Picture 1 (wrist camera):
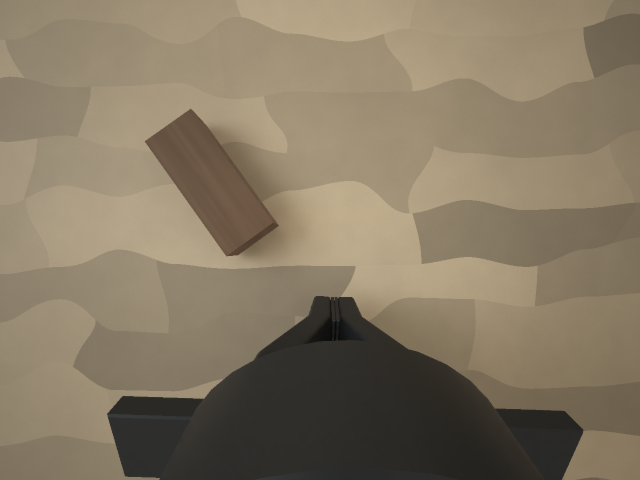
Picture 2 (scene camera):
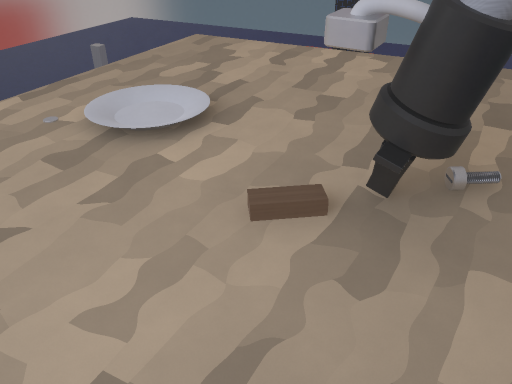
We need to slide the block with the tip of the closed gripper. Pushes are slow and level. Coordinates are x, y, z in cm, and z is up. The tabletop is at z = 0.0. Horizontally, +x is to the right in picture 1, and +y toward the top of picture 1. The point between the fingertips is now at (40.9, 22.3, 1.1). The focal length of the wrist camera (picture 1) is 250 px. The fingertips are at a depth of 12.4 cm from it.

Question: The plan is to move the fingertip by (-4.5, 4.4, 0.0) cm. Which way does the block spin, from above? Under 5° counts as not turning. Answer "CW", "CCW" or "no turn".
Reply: no turn
